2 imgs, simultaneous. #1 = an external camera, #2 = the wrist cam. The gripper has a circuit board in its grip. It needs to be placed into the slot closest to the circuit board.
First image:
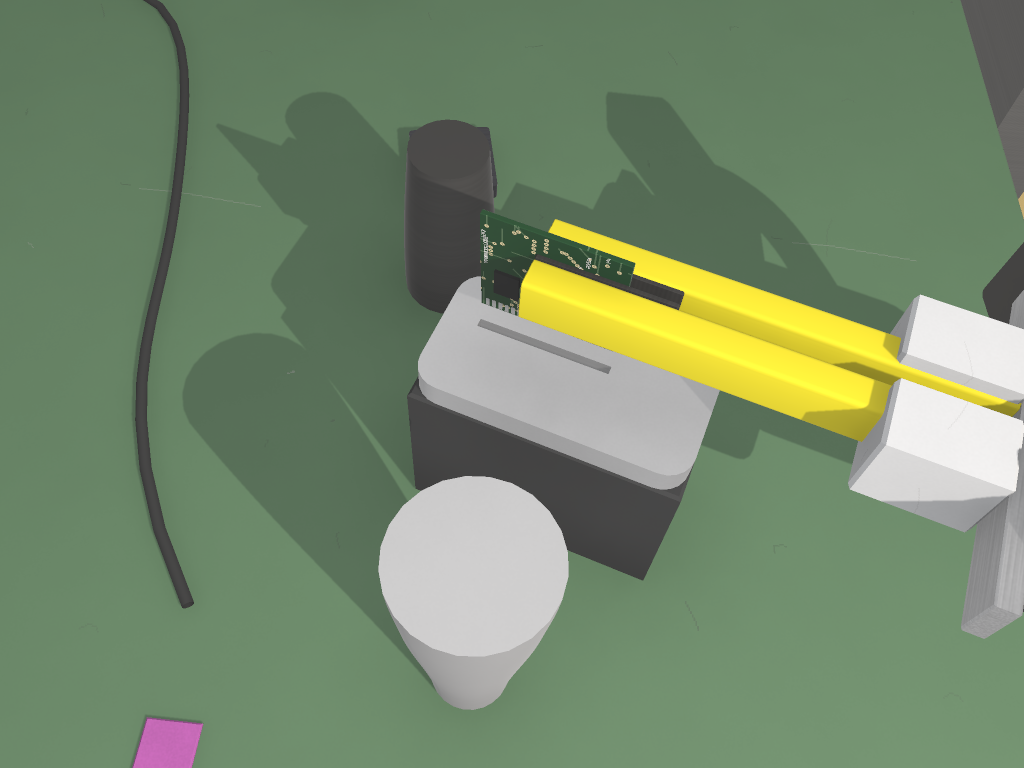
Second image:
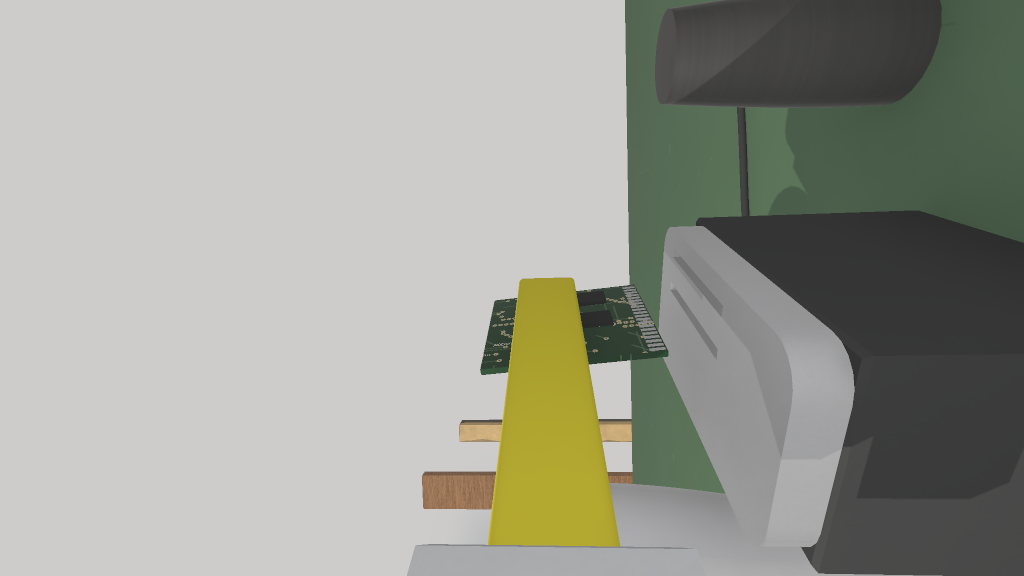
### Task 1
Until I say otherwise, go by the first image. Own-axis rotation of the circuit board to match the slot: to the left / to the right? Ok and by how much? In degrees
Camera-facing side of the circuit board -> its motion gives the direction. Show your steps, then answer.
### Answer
Across its leading end, its midline runs from (483, 301) to (613, 349)
Matched to the slot, that would run from (483, 301) to (613, 349)
So it's rolled about 0°
Answer: 0°
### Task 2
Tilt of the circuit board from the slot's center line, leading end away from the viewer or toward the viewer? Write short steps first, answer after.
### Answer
Leading end at (547, 325)
30 mm back along its center line: (553, 267)
If it were straight, that would be at (556, 259)
The difference has a component of 8.3 px toward the viewer
At about 2.98 px/mm, that's 8.3 / 2.98 = 2.8 mm
Its back end leans asin(2.8 / 30) = 5° that way, so its leading end points away from the viewer
Answer: away
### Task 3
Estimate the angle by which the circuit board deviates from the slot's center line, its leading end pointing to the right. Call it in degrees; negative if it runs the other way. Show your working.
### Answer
Leading end at (547, 325)
30 mm back along its center line: (553, 267)
If it were straight, that would be at (556, 259)
The difference has a component of 1.8 px to the left
At about 3.81 px/mm, that's 1.8 / 3.81 = 0.5 mm
Its back end leans asin(0.5 / 30) = 1° that way, so its leading end points to the right
Answer: +1
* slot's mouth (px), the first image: (543, 346)
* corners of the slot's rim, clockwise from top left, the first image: (480, 318), (611, 366), (608, 374), (477, 325)
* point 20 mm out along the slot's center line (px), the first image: (549, 306)
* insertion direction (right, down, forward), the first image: [-0.05, 0.52, 0.85]
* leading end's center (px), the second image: (649, 315)
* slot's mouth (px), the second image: (690, 314)
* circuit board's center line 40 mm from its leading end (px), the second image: (500, 331)
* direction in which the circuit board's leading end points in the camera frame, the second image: [0.99, -0.12, -0.10]
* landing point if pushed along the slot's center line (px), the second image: (690, 314)
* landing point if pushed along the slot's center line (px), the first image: (544, 345)
